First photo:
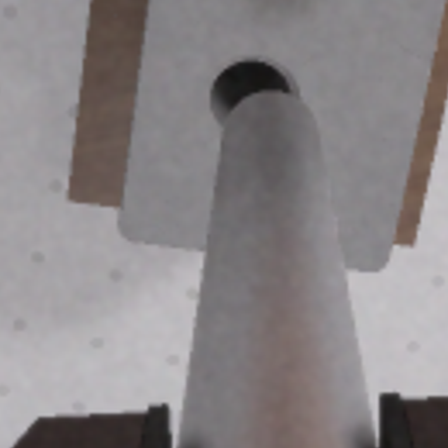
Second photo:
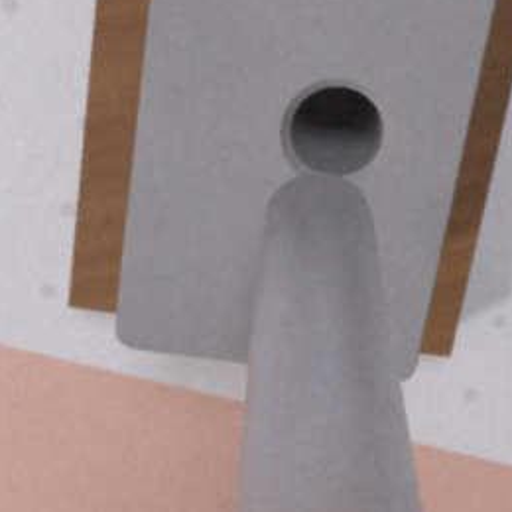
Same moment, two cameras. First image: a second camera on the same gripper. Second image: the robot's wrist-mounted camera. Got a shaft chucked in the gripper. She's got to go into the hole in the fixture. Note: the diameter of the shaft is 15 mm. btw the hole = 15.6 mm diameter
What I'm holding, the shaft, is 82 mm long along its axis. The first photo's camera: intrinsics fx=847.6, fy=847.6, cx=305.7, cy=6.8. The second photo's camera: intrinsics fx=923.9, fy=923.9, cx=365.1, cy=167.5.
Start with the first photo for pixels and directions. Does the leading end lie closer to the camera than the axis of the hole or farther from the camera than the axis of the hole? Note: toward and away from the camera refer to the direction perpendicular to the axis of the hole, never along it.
Closer
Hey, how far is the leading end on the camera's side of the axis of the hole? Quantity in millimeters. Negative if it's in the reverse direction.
5
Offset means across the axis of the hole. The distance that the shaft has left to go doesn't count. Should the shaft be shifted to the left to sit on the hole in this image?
Yes
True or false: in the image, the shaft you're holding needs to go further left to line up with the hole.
True
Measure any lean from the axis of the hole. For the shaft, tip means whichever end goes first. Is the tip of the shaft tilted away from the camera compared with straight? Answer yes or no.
yes
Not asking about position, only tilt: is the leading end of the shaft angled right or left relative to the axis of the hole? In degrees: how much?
0 deg
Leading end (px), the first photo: (270,137)
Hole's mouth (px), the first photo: (250,102)
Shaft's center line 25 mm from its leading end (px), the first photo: (272,205)
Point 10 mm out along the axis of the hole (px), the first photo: (250,122)
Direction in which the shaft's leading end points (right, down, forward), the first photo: [-0.05, -0.19, 0.98]
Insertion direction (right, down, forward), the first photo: [-0.05, -0.24, 0.97]
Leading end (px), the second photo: (318,223)
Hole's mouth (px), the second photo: (337,134)
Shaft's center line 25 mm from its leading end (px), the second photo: (321,312)
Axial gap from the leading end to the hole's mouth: 28 mm
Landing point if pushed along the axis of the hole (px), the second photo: (316,162)
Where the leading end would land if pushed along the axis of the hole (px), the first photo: (269,78)
